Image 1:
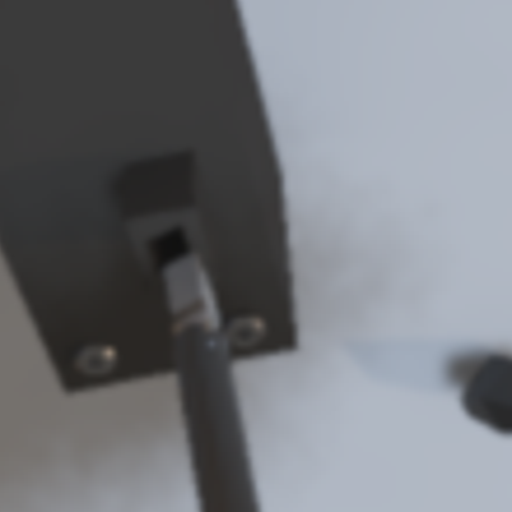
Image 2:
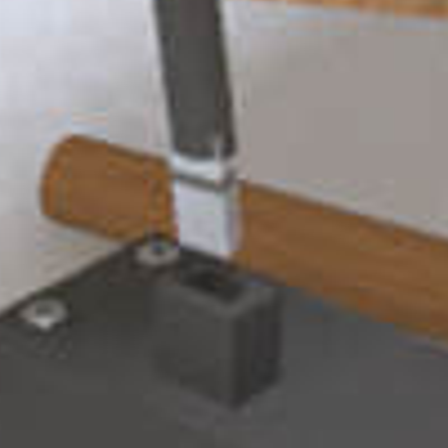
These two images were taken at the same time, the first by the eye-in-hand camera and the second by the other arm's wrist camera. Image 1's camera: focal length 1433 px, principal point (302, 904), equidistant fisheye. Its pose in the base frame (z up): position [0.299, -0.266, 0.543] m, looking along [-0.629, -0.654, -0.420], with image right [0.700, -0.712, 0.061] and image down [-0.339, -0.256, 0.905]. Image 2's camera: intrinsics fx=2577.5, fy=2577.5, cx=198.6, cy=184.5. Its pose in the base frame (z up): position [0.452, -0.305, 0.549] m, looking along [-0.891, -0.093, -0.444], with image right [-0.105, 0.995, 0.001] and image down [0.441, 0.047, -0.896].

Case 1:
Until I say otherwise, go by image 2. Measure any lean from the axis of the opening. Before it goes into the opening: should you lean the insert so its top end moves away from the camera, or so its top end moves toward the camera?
away
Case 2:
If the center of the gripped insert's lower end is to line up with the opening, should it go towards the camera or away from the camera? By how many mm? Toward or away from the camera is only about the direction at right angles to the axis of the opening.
away, 2.3 mm
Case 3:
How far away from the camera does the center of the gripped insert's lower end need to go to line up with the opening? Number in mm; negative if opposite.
2.3
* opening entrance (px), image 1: (170, 253)
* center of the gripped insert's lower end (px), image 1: (187, 277)
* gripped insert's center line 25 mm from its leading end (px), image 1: (221, 463)
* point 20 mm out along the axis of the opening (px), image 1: (171, 386)
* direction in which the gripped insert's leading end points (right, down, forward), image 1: [-0.17, -0.91, 0.38]
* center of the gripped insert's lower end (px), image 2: (215, 243)
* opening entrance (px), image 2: (218, 285)
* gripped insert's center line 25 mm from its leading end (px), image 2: (187, 11)
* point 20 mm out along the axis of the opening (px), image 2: (219, 102)
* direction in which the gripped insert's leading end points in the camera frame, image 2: [0.10, 0.87, 0.47]
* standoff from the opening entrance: 5.9 mm
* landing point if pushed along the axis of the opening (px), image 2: (215, 296)
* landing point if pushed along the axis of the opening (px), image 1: (186, 240)
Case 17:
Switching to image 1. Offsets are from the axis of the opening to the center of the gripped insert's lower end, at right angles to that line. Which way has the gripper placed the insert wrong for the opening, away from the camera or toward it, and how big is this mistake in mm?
Toward the camera, 1.7 mm.
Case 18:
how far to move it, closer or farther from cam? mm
farther, 1.7 mm
